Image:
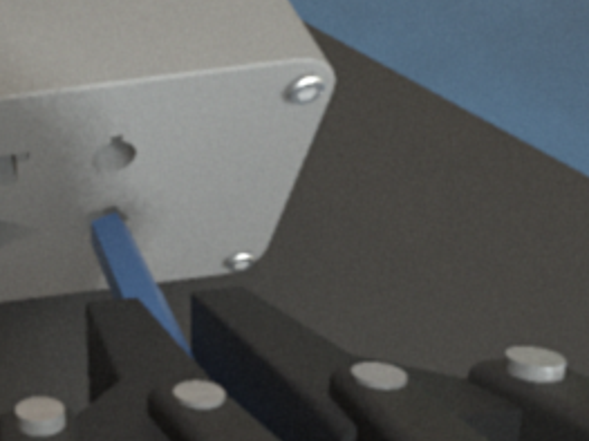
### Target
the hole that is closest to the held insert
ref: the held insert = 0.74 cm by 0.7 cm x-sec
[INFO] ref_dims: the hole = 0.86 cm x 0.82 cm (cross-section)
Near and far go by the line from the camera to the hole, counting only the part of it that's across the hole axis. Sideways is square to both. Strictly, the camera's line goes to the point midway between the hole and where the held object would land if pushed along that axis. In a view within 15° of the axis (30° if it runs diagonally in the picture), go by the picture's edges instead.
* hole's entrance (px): (104, 221)
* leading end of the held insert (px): (108, 230)
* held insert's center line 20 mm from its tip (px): (135, 291)
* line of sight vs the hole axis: 53 deg
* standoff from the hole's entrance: 2 mm
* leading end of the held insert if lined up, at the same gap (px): (107, 231)
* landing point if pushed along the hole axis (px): (105, 220)
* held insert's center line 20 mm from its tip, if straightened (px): (135, 322)
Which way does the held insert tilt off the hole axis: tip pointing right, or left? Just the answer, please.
left
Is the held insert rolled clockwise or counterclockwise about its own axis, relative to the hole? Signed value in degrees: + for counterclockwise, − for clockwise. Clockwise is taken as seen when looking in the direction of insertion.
-2
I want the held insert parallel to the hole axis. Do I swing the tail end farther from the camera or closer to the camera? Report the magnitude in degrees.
farther, 21 deg
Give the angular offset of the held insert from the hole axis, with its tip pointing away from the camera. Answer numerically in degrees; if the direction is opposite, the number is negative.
21
